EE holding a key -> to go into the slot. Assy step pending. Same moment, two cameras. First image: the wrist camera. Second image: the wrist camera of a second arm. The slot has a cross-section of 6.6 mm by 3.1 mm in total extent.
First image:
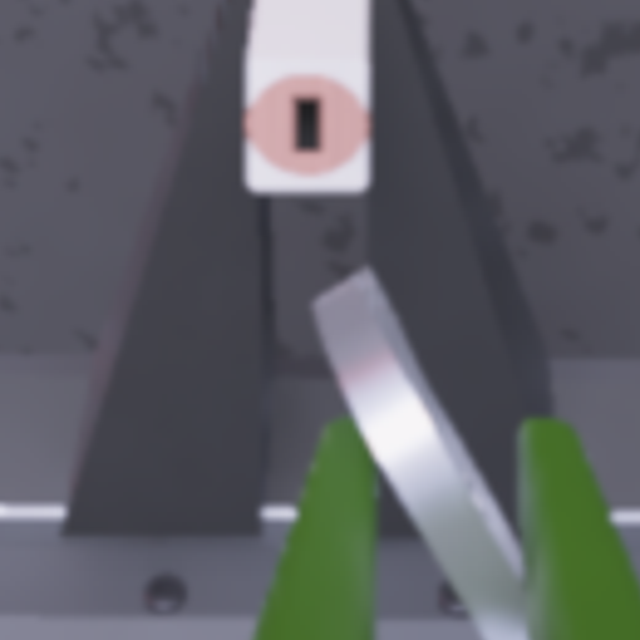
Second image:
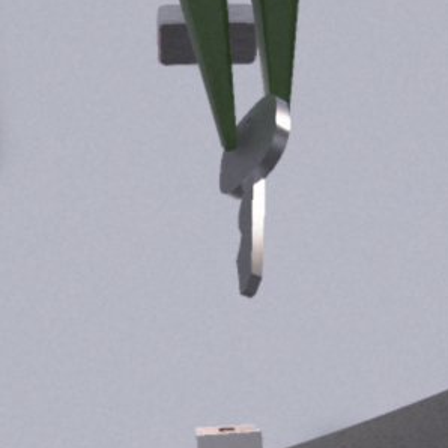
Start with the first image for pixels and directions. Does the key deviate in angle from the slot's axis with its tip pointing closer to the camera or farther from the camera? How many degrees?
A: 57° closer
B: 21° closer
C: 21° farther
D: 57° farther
C
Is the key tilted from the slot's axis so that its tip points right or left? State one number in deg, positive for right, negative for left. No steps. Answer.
-7
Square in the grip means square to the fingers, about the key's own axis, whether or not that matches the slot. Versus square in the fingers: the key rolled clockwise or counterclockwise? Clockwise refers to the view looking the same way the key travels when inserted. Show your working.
Across its tip, its midline runs from (347, 292) to (373, 276)
Square in the fingers, that would run from (345, 284) to (375, 283)
So it's rolled about 30° counterclockwise
Final answer: counterclockwise
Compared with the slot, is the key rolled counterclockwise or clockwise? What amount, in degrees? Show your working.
Across its tip, its midline runs from (347, 292) to (373, 276)
Matched to the slot, that would run from (345, 285) to (375, 283)
So it's rolled about 29° counterclockwise
Final answer: counterclockwise, 29°
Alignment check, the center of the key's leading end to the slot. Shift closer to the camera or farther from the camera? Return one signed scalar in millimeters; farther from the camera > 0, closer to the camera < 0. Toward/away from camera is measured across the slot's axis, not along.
0.6
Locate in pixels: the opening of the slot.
(307, 125)
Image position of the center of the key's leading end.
(360, 284)
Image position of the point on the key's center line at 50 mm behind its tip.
(449, 507)
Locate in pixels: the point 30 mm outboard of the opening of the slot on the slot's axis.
(292, 313)
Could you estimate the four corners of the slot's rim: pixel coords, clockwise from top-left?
(291, 96), (322, 96), (322, 153), (292, 153)
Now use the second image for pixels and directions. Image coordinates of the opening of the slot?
(226, 429)
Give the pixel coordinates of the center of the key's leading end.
(247, 294)
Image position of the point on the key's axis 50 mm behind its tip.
(253, 129)
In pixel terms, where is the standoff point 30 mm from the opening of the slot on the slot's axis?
(217, 277)
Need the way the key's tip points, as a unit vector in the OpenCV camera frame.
[-0.05, 0.87, -0.50]
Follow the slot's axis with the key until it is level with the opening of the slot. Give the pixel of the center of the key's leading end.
(256, 427)
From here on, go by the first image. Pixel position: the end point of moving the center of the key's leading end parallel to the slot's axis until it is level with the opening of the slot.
(365, 122)
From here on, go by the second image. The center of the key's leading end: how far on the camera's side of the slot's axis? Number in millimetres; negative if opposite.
-0.9
